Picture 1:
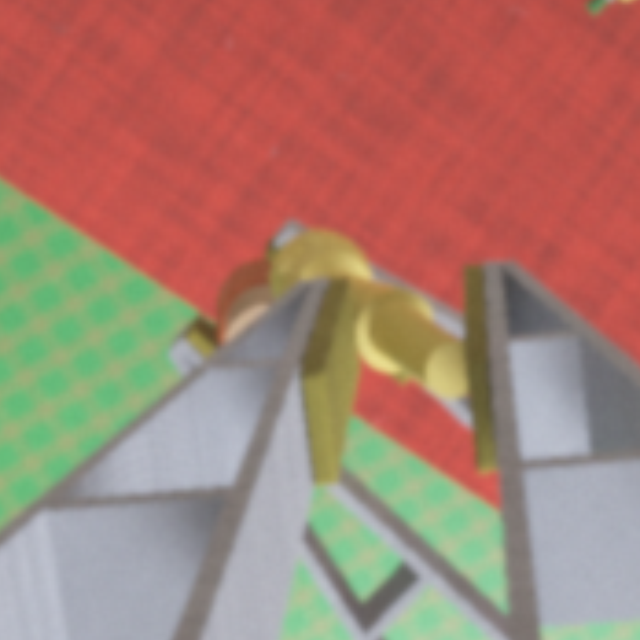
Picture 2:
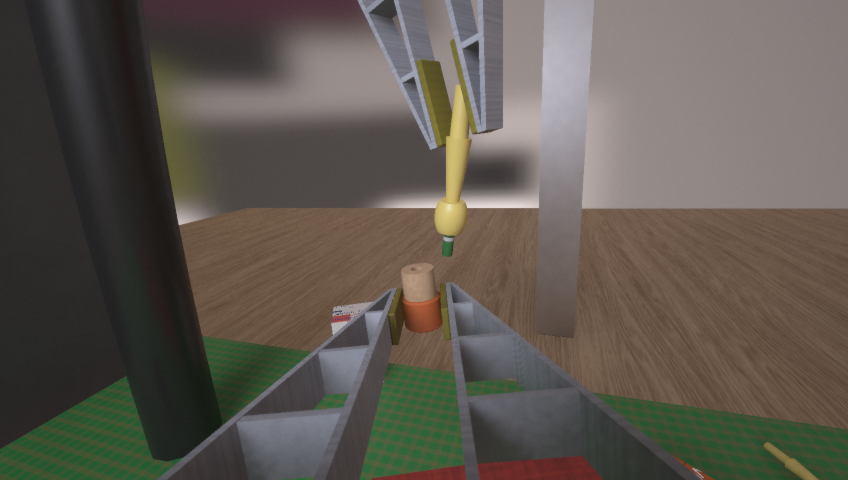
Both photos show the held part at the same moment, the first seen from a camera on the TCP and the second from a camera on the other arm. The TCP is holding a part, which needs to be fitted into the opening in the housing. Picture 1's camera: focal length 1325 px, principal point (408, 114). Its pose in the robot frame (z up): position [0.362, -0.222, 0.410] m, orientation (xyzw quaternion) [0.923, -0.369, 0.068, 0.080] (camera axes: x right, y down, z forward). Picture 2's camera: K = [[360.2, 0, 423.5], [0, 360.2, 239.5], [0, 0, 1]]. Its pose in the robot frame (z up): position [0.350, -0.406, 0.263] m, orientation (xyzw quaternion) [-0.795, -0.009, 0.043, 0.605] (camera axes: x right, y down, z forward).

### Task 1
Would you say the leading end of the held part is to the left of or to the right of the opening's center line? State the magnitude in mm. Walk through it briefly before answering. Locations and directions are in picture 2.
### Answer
Tip at (447, 254), opening at (417, 268)
Gap along the axis ≈ 1.9 mm
Pushed straight in, it lands at (447, 259)
Its miss has a component of 31.4 px right
Scale that way ≈ 2.48 px/mm
Offset = 31.4 / 2.48 = 12.7 mm
=> Right, 12.7 mm
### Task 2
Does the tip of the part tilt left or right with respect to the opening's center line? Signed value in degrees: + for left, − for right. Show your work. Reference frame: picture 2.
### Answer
Tip at (447, 254)
50 mm back along its center line: (459, 128)
If it were straight, that would be at (433, 128)
The difference has a component of 25.4 px right
At about 2.72 px/mm, that's 25.4 / 2.72 = 9.3 mm
Its tail end leans asin(9.3 / 50) = 11° that way, so its tip points left
=> 11
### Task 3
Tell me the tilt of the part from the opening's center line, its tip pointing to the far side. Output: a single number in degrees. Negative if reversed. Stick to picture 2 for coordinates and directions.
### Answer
8
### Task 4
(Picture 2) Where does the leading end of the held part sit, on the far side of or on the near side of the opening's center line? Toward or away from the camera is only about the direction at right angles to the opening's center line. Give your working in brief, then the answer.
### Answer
Picture 2: tip at (447, 254), opening at (417, 268)
Picture 1: tip at (288, 256), opening at (268, 346)
Let g be the gap along the axis, d the offset away from picture 2's camera, and s the offset to the right in picture 2
s ≈ 12.7 mm
In picture 2 it looks 4.0 mm out along the axis: 0.95 g + 0.32 d - 0.02 s = 4.0
In picture 1 it looks -12.9 mm out along the axis: 0.31 g - 0.69 d - 0.66 s = -12.9
Solving: g = 2.0 mm, d = 7.4 mm
=> Far side
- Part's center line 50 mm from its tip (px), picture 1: (405, 337)
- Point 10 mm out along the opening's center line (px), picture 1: (270, 368)
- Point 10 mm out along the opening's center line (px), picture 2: (413, 244)
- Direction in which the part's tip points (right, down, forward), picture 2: [-0.07, 0.92, 0.38]
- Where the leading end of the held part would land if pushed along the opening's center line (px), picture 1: (287, 253)
